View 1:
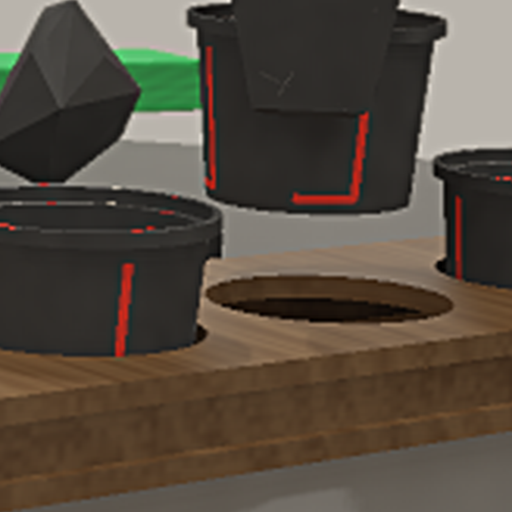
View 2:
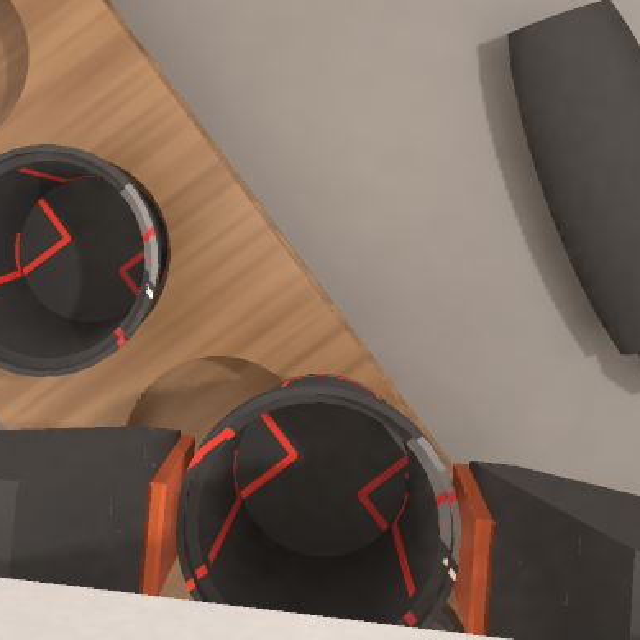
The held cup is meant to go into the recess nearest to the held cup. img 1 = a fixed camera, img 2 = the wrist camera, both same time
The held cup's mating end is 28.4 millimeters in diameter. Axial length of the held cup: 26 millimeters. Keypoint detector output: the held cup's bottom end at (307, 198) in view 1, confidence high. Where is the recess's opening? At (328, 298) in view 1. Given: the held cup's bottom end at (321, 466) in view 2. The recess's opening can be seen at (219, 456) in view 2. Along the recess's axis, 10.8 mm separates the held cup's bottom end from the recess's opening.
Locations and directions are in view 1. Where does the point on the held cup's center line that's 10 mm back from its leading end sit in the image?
(311, 127)
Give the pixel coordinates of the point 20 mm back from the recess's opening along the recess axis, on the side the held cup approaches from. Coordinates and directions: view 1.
(336, 151)
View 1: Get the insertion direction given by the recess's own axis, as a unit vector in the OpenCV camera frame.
[-0.04, 0.98, 0.21]
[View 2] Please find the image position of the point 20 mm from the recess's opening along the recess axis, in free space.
(199, 498)
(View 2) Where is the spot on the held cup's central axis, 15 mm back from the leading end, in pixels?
(319, 501)
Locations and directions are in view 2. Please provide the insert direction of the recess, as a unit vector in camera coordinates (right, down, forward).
[0.07, 0.05, 1.00]
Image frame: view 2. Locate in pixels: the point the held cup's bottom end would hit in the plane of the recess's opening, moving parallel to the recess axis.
(323, 446)
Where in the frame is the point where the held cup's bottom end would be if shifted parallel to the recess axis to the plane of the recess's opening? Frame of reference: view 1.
(303, 273)
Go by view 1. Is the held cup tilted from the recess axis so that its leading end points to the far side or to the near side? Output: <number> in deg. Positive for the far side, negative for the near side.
0
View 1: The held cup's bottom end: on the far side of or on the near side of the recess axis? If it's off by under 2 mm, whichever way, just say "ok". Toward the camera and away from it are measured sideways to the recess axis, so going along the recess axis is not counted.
far side
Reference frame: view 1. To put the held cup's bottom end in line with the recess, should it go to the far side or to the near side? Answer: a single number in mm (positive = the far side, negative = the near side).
-17.3
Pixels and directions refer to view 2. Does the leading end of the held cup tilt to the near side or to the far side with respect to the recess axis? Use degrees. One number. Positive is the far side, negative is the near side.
0
